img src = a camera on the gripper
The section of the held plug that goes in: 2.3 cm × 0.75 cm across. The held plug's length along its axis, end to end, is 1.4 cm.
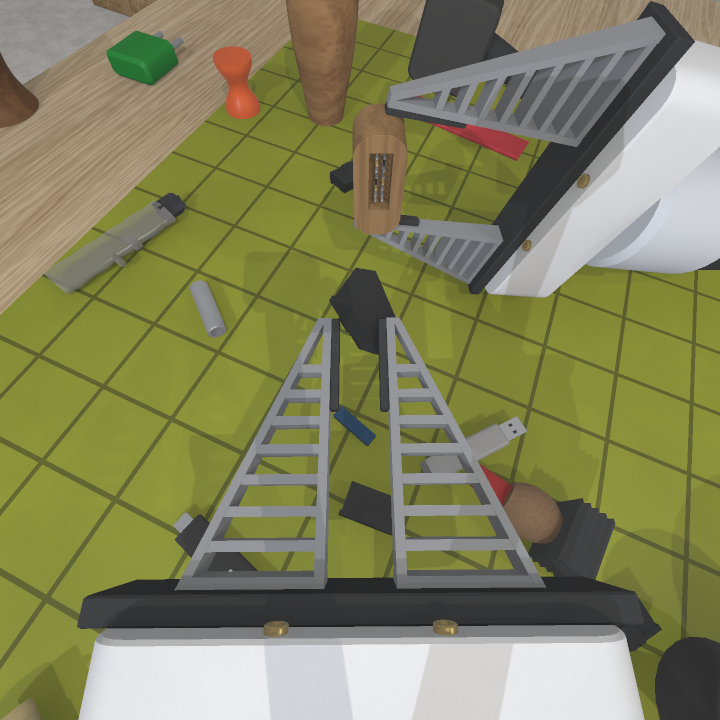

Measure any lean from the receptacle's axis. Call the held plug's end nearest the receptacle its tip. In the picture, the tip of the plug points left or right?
right

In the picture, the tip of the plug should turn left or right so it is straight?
left

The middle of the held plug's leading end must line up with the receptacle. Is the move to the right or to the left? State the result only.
Right

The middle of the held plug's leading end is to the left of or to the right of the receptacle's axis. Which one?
Left

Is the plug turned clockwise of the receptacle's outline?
No.

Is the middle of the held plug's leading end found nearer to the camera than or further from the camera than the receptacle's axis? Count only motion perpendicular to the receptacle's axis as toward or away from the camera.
Further

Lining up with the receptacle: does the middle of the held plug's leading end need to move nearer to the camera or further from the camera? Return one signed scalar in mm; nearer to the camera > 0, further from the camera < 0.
+5

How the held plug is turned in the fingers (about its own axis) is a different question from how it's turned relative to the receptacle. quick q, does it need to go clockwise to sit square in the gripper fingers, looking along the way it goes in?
yes

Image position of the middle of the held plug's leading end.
(378, 295)

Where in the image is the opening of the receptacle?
(379, 184)

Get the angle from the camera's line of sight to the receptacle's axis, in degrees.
40°

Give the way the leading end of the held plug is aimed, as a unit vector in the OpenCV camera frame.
[0.51, -0.79, 0.34]

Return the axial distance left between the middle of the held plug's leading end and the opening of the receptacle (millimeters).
44 mm

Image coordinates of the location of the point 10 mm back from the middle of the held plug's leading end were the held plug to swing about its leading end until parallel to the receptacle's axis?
(379, 322)

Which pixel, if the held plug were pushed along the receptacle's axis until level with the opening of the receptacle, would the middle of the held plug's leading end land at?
(373, 196)
